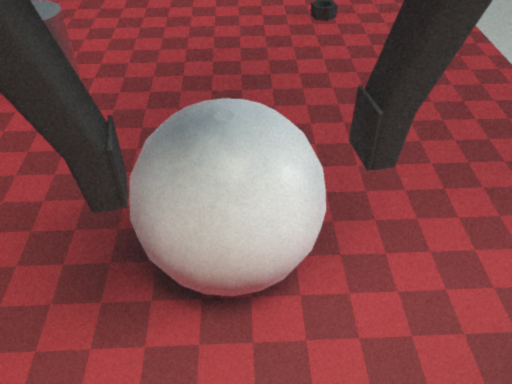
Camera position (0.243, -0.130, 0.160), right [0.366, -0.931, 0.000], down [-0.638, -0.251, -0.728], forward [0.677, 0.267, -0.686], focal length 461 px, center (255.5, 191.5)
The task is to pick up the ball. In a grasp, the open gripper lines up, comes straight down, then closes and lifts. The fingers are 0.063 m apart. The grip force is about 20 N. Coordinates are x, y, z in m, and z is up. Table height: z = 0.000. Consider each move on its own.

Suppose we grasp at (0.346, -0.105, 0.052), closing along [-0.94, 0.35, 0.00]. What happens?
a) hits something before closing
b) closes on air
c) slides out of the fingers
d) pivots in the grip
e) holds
c

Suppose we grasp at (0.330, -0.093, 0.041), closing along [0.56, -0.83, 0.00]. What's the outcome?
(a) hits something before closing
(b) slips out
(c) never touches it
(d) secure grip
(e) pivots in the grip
b
